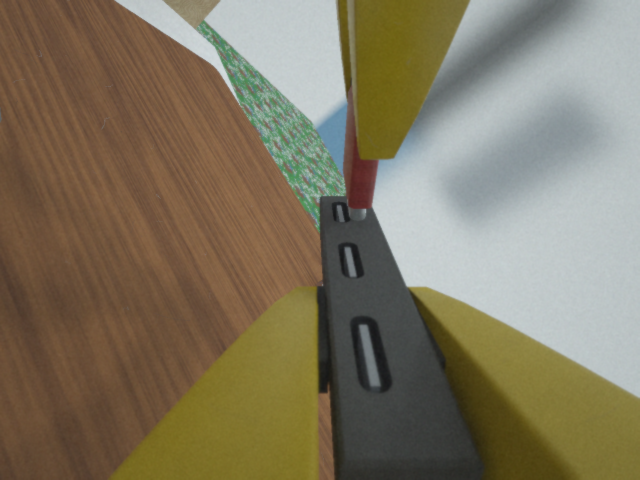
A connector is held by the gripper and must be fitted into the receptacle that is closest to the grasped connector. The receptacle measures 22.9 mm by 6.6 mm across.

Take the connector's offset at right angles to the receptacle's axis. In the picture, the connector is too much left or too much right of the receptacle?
Too much right
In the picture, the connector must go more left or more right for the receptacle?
More left
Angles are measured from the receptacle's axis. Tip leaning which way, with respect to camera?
Away from the camera.
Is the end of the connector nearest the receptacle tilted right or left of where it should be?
left
